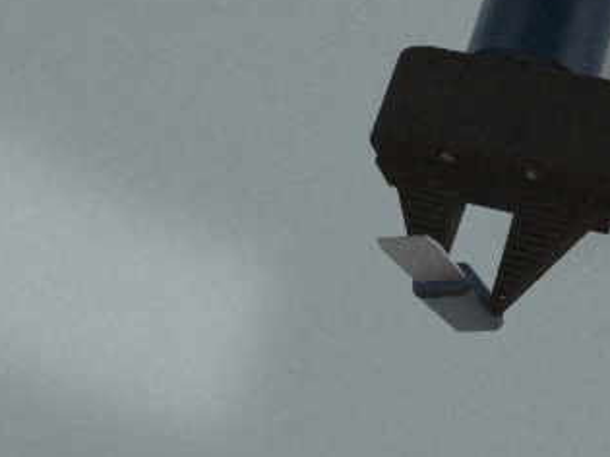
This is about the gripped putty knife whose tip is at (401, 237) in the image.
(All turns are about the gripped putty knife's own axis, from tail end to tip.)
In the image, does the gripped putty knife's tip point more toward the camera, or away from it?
Toward
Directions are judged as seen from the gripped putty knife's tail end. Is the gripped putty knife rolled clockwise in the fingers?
Yes
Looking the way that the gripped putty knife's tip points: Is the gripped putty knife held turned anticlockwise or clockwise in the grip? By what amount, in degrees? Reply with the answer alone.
Clockwise, 15.5°
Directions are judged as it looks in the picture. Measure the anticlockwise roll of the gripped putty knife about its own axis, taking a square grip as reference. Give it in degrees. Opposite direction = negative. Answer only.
15.5
